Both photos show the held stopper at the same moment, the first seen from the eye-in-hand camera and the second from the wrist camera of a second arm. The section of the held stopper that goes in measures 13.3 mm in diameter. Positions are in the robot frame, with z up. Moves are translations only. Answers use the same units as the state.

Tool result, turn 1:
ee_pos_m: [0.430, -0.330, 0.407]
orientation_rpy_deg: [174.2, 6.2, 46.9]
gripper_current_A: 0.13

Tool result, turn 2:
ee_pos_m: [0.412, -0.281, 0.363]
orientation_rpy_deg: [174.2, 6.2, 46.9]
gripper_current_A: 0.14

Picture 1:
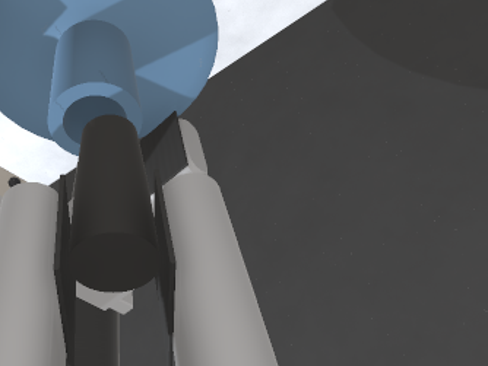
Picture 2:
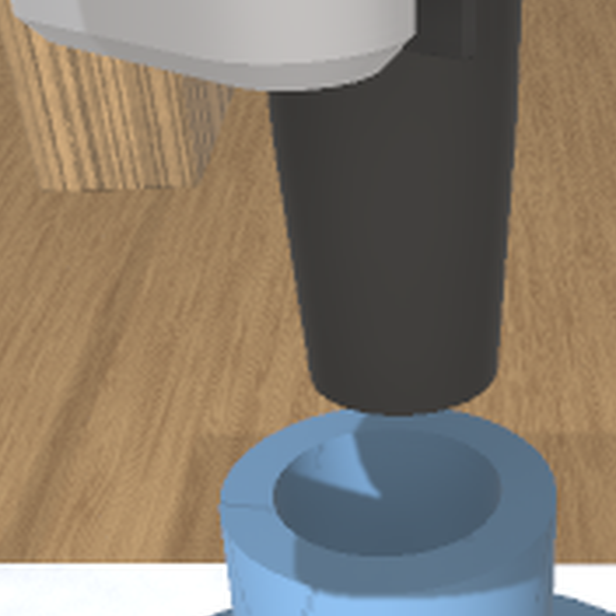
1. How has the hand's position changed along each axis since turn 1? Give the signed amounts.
[-0.018, 0.049, -0.044]
